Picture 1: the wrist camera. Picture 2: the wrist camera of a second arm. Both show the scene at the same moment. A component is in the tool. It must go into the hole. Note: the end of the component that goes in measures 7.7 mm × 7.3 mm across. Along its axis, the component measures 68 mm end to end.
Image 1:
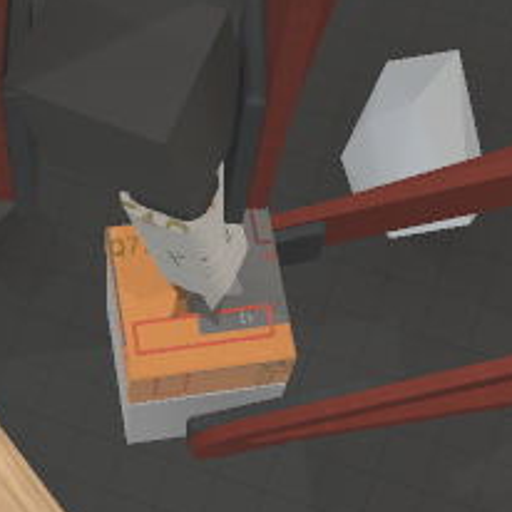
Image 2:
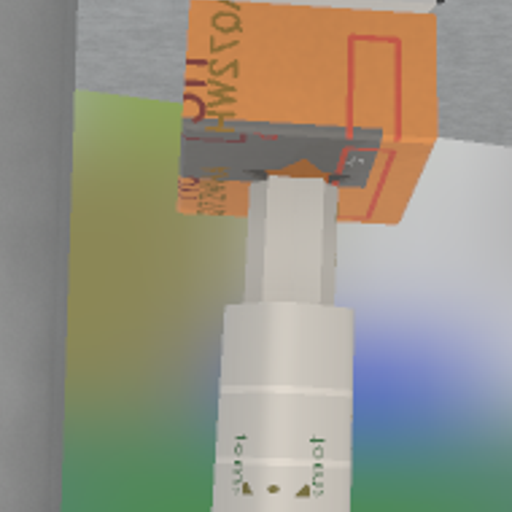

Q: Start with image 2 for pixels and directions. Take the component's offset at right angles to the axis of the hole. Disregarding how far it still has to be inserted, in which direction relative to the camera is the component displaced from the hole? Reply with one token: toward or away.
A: toward

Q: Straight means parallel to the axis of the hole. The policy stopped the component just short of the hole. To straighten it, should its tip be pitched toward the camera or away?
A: Its tip should be pitched away from the camera.
